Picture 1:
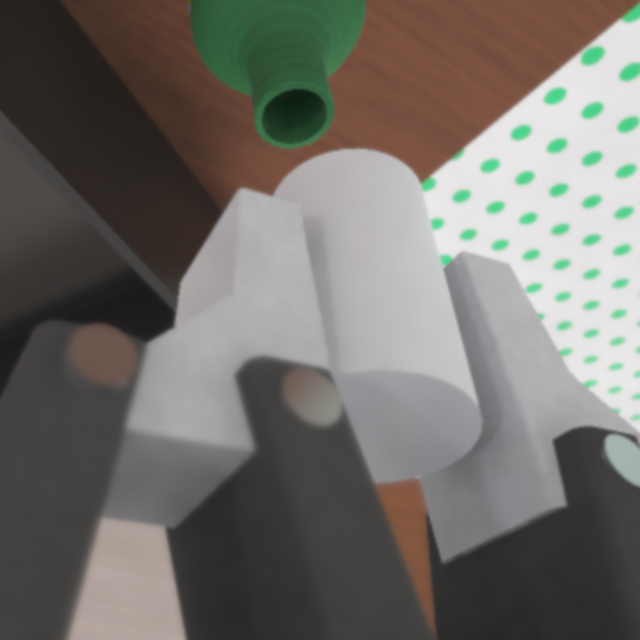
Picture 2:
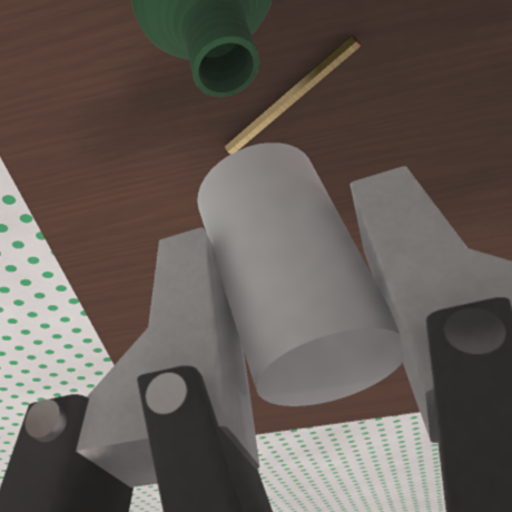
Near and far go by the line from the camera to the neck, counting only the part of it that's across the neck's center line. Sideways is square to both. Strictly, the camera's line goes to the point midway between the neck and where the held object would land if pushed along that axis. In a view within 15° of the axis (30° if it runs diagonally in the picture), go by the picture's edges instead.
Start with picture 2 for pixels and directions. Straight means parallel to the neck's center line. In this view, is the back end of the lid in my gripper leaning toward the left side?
No
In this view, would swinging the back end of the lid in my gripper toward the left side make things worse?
No
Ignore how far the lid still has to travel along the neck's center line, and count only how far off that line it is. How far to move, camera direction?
4.9 mm toward the camera.
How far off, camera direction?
4.9 mm too far from the camera.
